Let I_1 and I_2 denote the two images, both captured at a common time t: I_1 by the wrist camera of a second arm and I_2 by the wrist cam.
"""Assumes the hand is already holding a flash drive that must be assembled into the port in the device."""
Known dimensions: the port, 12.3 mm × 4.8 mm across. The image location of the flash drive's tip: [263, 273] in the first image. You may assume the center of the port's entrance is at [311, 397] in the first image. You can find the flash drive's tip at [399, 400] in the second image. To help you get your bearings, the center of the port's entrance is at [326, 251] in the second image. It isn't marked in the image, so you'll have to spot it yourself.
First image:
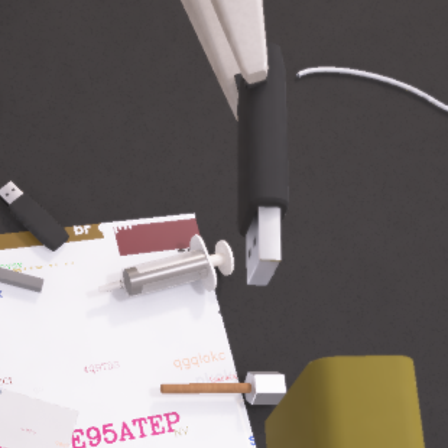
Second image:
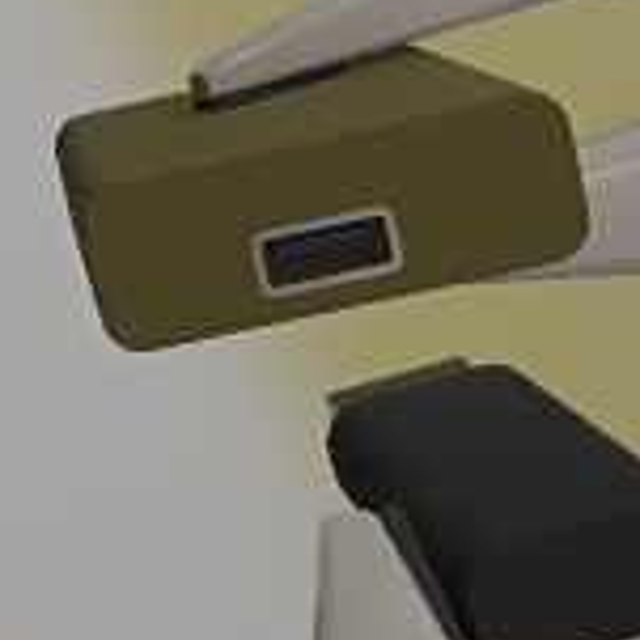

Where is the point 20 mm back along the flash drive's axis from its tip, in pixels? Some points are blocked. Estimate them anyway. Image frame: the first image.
[262, 187]

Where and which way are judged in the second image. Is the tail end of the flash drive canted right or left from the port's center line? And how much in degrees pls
0.1° left

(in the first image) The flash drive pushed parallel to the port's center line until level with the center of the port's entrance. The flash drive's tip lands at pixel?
[272, 399]

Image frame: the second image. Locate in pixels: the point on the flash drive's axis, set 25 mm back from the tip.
[476, 475]

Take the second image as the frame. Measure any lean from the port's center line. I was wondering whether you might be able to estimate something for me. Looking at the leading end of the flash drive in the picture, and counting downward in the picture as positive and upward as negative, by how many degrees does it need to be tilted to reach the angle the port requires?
-2.8°

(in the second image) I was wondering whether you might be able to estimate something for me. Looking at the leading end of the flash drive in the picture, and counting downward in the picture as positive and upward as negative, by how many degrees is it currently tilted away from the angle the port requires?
+2.8°

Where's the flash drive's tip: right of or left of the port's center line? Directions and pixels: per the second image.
right

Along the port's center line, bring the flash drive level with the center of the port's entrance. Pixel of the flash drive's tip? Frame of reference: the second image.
[339, 328]

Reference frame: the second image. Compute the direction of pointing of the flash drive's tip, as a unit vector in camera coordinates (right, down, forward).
[0.02, 0.00, 1.00]

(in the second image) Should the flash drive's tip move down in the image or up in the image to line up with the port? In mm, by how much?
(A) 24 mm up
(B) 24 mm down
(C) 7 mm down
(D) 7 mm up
D

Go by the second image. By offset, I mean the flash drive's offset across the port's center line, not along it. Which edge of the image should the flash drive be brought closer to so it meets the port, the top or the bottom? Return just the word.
top

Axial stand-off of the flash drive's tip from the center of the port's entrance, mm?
27 mm

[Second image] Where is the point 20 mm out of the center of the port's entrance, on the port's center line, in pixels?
[368, 295]

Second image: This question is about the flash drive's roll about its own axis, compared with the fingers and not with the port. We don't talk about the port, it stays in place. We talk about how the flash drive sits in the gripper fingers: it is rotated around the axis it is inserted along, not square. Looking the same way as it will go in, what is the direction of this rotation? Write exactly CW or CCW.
CCW

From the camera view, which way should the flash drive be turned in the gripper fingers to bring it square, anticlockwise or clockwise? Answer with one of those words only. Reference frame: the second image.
clockwise

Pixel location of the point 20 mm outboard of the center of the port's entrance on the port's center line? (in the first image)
[303, 302]
